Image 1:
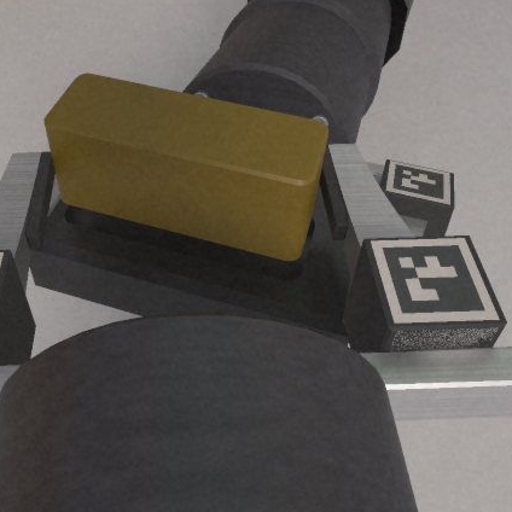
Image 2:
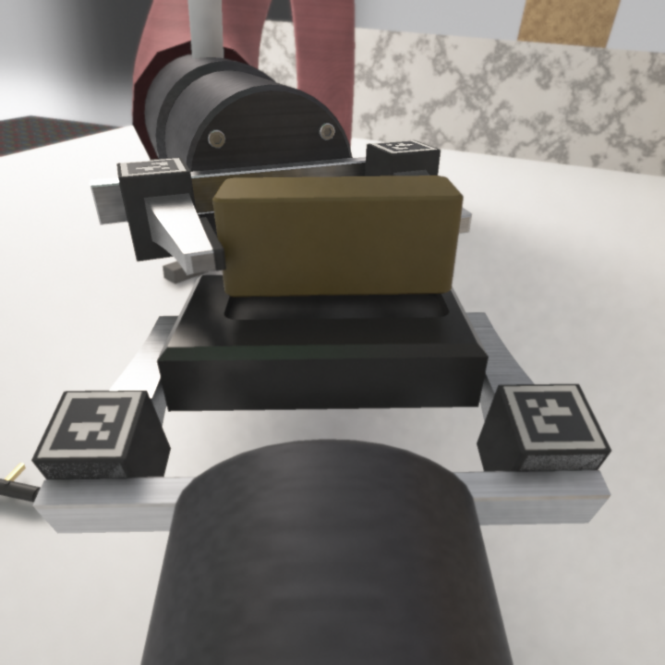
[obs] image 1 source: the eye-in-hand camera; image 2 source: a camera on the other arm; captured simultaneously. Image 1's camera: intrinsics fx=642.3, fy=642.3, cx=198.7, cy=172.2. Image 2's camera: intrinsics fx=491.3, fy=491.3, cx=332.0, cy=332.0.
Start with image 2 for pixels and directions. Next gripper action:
It's lined up and straight, so slide it straight in.
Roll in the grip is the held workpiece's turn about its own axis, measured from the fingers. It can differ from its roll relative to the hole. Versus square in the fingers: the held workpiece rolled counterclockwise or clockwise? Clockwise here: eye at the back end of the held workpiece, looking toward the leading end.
clockwise
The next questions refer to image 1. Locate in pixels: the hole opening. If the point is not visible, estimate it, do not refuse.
[188, 218]
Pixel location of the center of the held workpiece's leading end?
[186, 202]
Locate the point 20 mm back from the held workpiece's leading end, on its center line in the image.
[185, 132]
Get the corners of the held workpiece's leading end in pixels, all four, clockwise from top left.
[94, 151], [312, 203], [295, 262], [60, 201]
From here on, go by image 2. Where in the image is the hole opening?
[336, 299]
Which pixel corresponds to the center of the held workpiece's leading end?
[337, 279]
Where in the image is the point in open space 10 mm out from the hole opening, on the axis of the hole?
[336, 262]
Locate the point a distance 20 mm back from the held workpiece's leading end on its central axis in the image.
[337, 197]
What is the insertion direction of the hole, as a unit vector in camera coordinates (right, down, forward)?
[0.00, 0.85, 0.52]
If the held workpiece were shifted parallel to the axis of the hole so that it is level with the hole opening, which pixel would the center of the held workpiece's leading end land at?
[337, 298]
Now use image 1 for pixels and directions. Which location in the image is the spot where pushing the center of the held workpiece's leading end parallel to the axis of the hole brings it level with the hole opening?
[187, 218]
